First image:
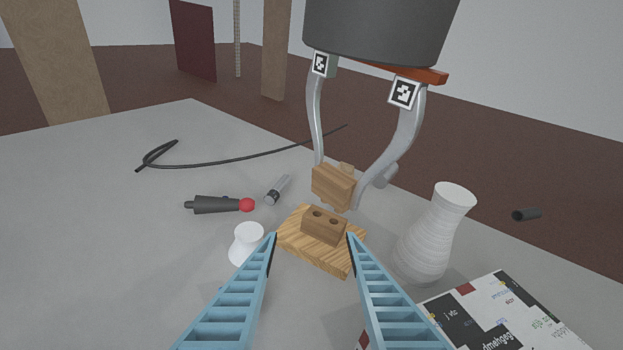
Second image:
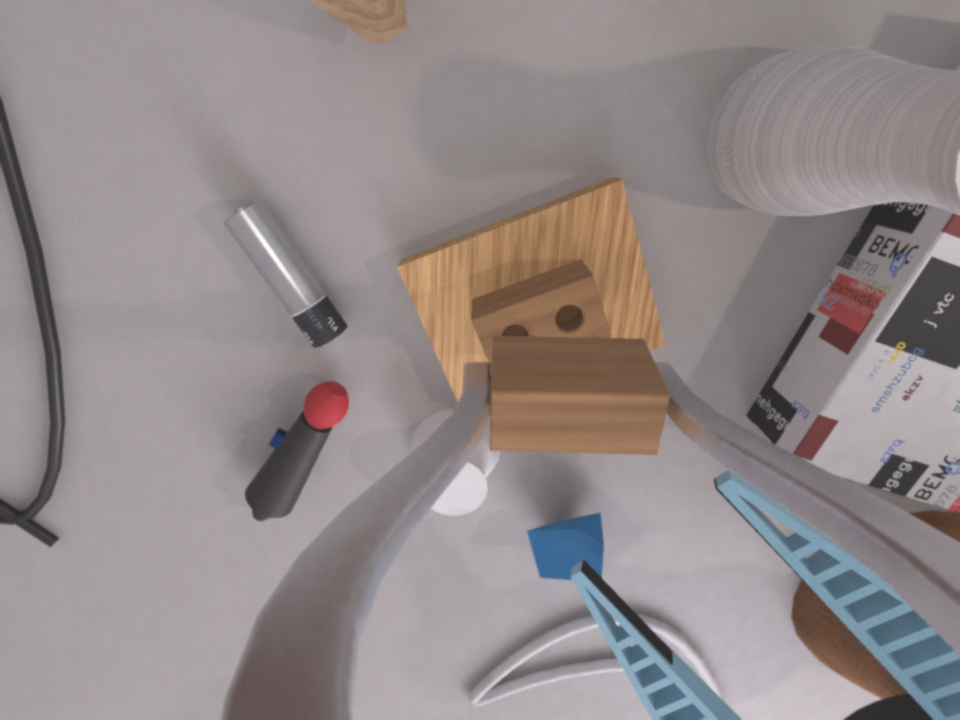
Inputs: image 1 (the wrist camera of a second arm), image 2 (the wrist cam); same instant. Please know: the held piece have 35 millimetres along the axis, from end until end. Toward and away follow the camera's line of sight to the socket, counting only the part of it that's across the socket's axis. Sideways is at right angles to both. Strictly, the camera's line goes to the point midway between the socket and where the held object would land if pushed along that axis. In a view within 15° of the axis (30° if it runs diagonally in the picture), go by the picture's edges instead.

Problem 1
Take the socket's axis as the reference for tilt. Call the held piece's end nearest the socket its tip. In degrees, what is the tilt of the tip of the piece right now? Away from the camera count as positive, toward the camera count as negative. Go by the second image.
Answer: -5°
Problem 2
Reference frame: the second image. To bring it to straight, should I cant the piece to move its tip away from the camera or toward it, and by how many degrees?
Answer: Tip away from the camera, 5°
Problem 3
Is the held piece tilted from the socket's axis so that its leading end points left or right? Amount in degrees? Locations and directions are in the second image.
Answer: 5° right
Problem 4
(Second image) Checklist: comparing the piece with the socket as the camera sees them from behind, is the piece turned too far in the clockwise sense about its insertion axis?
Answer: Yes
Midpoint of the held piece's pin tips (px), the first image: (331, 205)
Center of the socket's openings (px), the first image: (325, 217)
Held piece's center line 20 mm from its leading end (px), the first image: (333, 188)
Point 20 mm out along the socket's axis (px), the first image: (329, 200)
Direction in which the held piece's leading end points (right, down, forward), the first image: [-0.03, 0.81, 0.59]
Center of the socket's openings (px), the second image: (542, 328)
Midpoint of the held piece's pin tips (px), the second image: (562, 347)
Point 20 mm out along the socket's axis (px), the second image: (549, 354)
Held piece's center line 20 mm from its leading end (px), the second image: (569, 387)
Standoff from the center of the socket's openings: 16.5 mm
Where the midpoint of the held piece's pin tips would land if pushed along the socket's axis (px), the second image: (554, 327)
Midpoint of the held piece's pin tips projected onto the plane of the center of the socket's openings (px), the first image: (328, 219)
